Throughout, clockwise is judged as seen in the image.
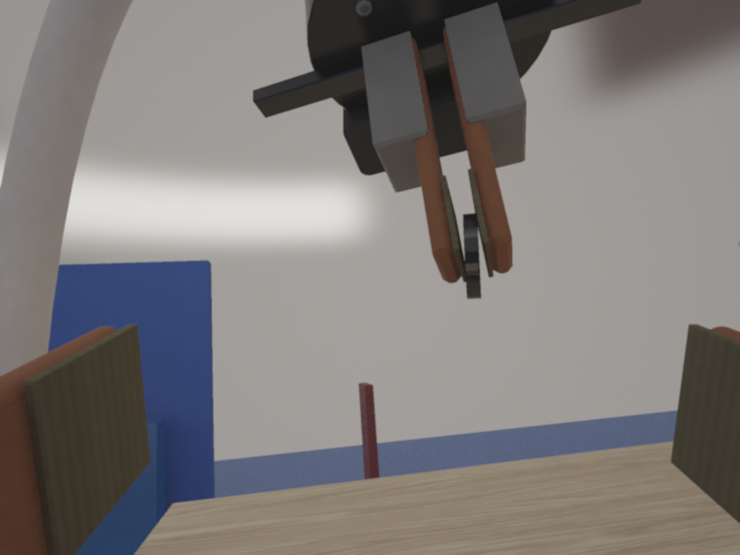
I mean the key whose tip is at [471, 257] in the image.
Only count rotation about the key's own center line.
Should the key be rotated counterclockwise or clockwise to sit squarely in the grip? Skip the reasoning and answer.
counterclockwise
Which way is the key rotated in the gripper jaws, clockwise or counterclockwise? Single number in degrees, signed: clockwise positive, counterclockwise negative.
8.5
